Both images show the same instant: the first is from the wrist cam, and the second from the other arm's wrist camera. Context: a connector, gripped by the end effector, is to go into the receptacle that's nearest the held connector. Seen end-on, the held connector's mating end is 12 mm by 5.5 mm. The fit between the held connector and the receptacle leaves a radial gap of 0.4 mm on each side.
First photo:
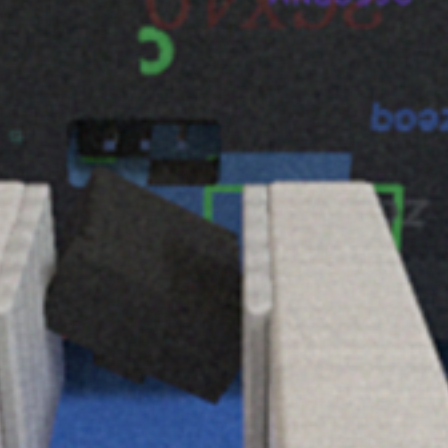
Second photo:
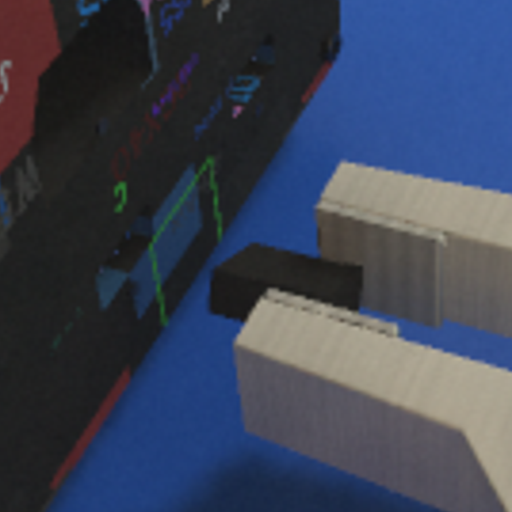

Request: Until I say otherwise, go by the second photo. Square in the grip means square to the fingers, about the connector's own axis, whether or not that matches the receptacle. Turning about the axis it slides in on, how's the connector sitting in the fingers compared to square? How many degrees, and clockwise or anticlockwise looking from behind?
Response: 30 degrees clockwise
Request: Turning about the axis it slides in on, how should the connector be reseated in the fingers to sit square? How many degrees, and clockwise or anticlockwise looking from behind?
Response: 30 degrees anticlockwise
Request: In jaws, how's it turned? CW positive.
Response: +30°
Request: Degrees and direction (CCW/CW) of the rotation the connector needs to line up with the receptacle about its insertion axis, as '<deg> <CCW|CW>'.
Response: 30 CCW
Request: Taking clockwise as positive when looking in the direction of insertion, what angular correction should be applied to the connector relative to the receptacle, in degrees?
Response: -30°
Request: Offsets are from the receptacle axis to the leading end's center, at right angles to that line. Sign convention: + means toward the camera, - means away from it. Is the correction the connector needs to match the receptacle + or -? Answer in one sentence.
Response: The correction is +.
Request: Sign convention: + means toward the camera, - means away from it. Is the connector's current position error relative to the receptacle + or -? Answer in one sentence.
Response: The error is -.
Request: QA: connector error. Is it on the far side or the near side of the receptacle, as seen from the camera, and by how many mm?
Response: Far side, 1.0 mm
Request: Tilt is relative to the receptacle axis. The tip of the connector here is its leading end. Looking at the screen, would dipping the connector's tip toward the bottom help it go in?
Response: No
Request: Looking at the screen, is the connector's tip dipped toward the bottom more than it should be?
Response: Yes
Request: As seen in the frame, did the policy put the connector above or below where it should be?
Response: Above
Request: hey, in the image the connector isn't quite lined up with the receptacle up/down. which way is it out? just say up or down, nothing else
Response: up
